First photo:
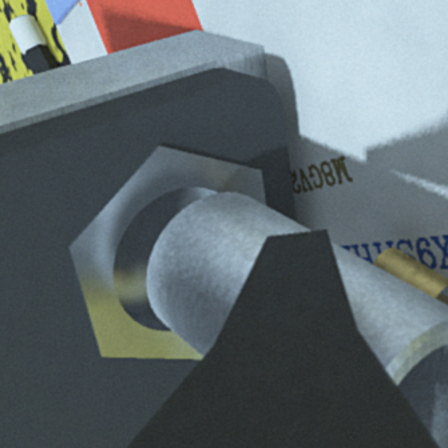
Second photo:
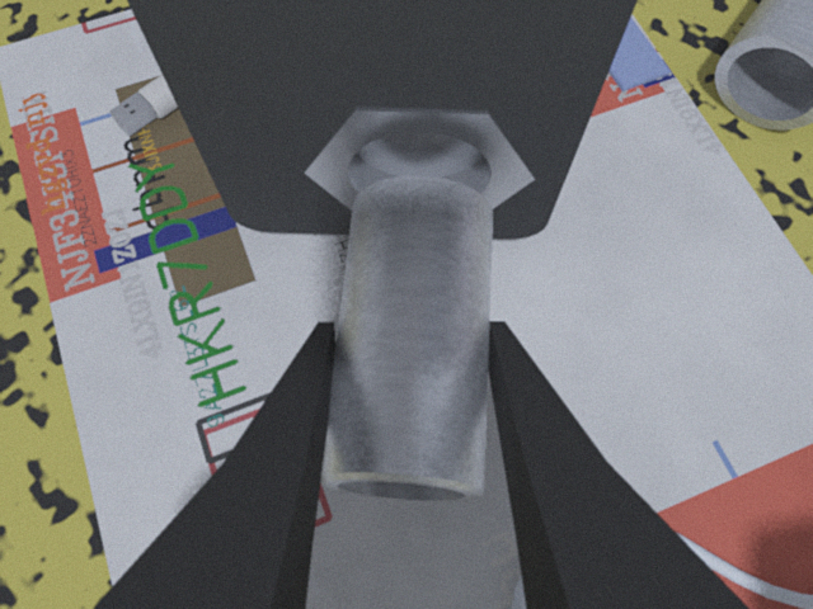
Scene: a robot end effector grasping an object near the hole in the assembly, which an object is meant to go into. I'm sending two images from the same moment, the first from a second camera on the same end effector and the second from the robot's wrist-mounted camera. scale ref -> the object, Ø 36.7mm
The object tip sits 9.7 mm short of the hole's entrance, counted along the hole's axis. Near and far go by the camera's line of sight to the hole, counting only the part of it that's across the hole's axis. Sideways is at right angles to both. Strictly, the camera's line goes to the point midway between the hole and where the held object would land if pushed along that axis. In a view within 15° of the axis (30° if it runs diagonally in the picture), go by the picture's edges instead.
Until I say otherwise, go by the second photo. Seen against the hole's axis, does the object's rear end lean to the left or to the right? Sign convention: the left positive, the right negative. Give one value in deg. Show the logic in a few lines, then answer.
Tip at (422, 214)
50 mm back along its center line: (408, 400)
If it were straight, that would be at (418, 400)
The difference has a component of 9.7 px to the left
At about 4.26 px/mm, that's 9.7 / 4.26 = 2.3 mm
Its rear end leans asin(2.3 / 50) = 3° that way, so its tip points to the right
Answer: 3

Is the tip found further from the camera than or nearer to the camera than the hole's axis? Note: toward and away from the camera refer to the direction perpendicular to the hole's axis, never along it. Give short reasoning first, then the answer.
The second photo: tip at (422, 214), hole at (419, 176)
The first photo: tip at (215, 265), hole at (183, 261)
Let g be the gap along the axis, d the offset away from the second photo's camera, and s the offset to the right in the second photo
s ≈ 1.1 mm
In the second photo it looks 9.9 mm out along the axis: 0.84 g + 0.54 d = 9.9
In the first photo it looks -3.2 mm across the axis (down is positive): -0.78 d - 0.62 s = -3.2
Solving: g = 9.7 mm, d = 3.2 mm
Answer: Further
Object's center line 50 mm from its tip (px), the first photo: (353, 360)
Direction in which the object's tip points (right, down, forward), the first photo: [-0.62, -0.39, 0.68]
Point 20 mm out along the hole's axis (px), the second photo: (417, 243)
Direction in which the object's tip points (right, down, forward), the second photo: [0.08, -0.92, 0.38]
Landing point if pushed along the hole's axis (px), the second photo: (423, 182)
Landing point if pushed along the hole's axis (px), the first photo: (193, 252)
